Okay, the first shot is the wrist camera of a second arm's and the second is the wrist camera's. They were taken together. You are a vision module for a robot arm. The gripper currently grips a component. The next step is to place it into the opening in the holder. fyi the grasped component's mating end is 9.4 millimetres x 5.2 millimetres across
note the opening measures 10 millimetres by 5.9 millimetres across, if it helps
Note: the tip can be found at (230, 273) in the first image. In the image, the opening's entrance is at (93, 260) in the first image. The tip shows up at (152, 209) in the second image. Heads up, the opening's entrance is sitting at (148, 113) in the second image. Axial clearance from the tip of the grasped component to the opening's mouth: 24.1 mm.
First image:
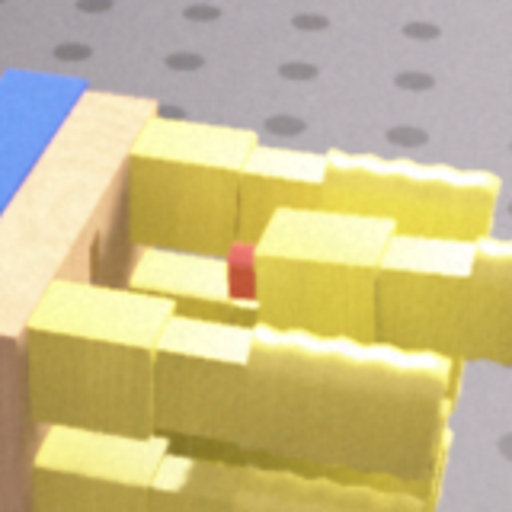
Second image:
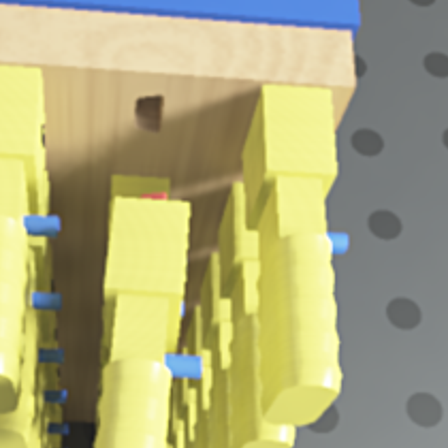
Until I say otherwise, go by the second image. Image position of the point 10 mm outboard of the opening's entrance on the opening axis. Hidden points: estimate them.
(148, 153)

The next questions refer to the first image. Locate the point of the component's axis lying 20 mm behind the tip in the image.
(345, 286)

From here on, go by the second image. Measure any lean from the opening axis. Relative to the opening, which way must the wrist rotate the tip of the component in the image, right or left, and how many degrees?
Left, 4 degrees

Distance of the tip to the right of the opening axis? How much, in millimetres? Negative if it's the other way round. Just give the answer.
+1.0

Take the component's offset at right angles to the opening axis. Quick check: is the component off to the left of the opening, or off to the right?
It's off to the right.

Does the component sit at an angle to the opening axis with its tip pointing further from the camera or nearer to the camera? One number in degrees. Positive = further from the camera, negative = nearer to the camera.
+6

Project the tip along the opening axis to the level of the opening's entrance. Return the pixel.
(153, 109)

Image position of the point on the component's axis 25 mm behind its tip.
(143, 314)

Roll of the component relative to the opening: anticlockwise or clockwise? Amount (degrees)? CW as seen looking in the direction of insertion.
anticlockwise, 4°

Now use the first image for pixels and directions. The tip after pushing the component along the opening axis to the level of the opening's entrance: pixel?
(95, 251)

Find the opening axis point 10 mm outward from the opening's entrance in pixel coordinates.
(149, 269)
